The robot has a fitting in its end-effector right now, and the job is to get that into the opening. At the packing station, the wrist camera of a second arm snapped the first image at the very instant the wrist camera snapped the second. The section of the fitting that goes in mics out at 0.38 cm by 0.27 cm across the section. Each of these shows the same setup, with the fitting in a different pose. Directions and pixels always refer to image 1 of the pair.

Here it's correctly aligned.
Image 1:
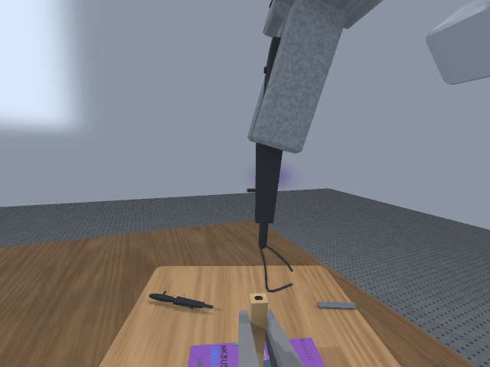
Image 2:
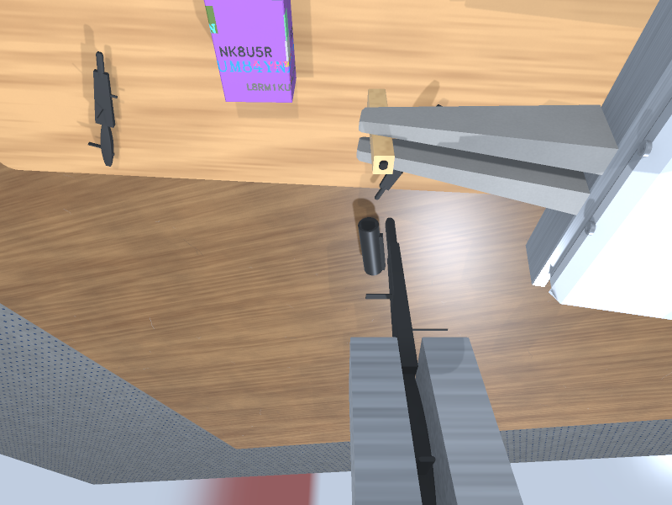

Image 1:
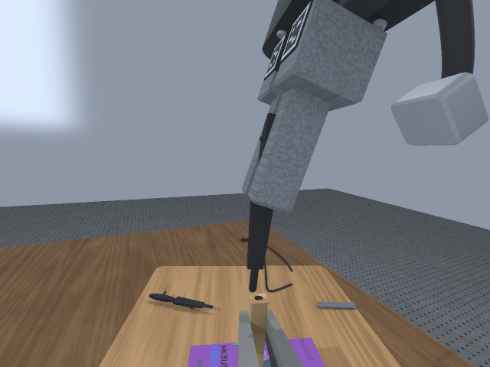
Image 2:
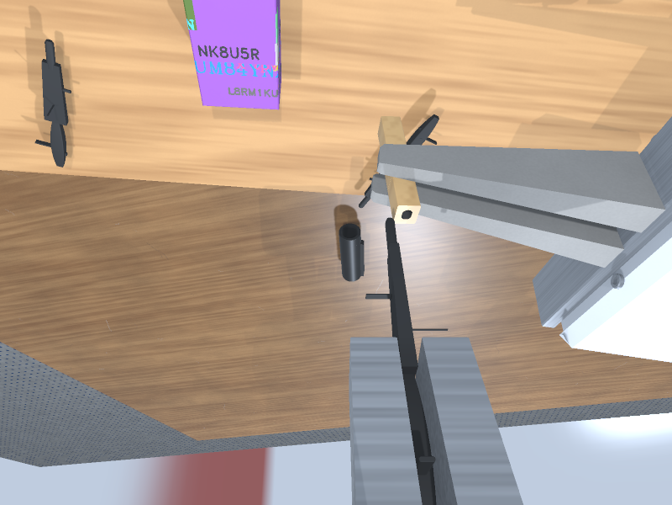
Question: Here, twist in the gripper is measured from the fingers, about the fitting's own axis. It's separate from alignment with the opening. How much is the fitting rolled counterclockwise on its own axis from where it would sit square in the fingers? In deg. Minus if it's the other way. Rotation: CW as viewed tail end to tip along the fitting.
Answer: 0.0
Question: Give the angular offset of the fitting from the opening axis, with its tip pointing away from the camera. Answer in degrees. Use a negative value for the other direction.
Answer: -4.0
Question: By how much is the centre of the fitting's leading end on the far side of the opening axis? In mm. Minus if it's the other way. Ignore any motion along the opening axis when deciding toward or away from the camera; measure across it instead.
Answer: +4
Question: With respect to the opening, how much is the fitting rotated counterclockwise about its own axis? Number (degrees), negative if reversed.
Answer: +4.7
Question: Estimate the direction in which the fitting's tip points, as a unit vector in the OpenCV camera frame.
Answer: [-0.10, 0.98, 0.14]
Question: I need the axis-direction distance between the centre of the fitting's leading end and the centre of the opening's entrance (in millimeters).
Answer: 0

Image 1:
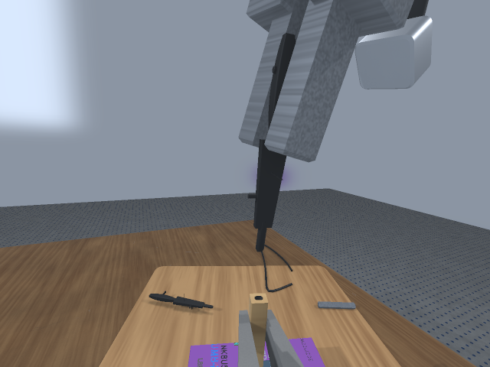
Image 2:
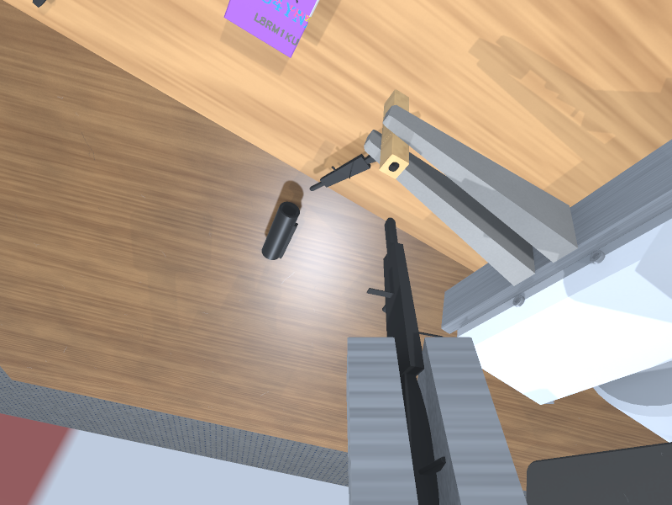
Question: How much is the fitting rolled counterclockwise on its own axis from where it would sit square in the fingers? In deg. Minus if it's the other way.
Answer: -19.0
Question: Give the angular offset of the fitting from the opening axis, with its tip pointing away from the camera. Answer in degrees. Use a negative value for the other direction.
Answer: +5.5
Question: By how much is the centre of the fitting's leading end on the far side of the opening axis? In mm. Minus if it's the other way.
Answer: 0
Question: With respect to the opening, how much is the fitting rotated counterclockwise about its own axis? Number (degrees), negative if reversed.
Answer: +10.3
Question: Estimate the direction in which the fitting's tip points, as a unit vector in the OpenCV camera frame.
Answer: [-0.10, 0.95, 0.31]
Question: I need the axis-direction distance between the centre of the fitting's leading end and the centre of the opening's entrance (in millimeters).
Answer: 24

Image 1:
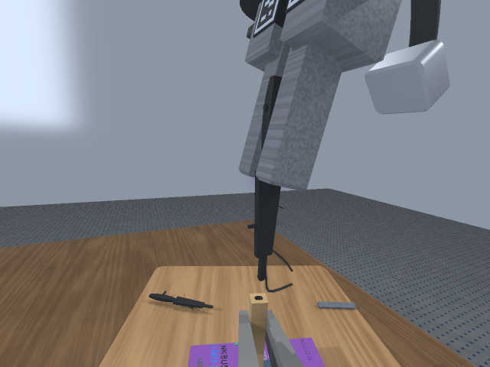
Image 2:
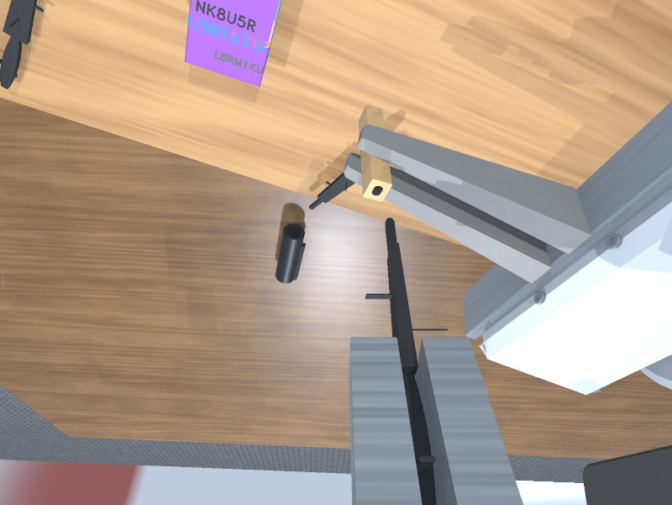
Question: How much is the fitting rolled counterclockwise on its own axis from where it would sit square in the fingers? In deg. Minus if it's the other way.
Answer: 0.0
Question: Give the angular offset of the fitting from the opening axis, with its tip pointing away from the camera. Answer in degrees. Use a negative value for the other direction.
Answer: 0.0
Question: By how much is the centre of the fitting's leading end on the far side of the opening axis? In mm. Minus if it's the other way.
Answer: -3
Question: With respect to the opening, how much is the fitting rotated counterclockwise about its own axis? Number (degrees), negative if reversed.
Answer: +19.9
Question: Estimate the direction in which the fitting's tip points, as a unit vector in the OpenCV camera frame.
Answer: [-0.05, 0.98, 0.21]
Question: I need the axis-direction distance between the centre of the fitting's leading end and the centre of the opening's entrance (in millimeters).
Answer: 12
